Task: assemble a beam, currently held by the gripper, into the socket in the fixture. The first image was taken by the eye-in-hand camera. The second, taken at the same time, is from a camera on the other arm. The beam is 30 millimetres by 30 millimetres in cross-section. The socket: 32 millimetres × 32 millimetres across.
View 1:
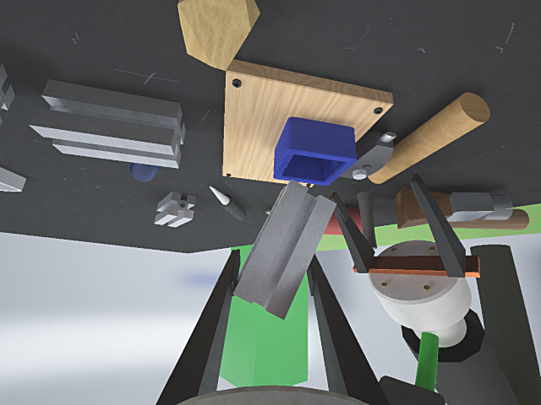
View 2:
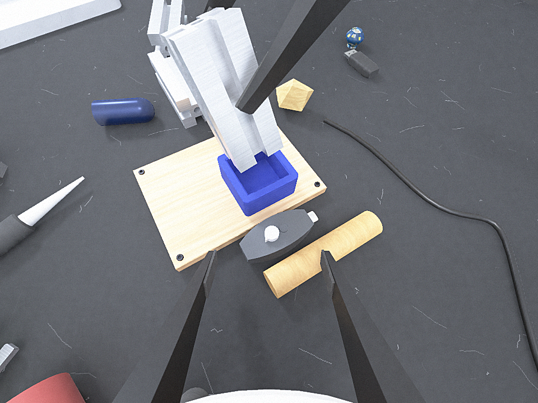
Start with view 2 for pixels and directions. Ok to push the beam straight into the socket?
Not yet. Tilt the beam's tail end 18.0° right and 16.7° towards the camera, pivoting on its tip. Shift the beam 0.0033 m right. Then slide it straight in.
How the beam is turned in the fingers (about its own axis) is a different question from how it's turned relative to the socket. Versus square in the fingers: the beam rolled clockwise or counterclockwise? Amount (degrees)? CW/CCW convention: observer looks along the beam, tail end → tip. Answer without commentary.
Clockwise, 10.4°
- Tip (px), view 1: (306, 196)
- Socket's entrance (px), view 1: (311, 170)
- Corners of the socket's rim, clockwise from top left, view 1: (294, 155), (345, 162), (324, 182), (281, 177)
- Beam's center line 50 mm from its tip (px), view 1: (271, 268)
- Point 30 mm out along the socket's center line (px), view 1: (311, 214)
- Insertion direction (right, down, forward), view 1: [0.05, -0.95, 0.32]
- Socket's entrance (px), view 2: (257, 166)
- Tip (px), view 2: (251, 149)
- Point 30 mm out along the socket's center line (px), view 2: (256, 136)
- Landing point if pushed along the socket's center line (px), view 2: (252, 165)
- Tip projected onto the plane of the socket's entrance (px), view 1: (306, 171)
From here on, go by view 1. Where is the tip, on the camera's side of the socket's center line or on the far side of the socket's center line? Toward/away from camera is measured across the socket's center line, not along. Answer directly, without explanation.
Far side
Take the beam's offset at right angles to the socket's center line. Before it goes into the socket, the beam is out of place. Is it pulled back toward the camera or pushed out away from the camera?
Pushed out
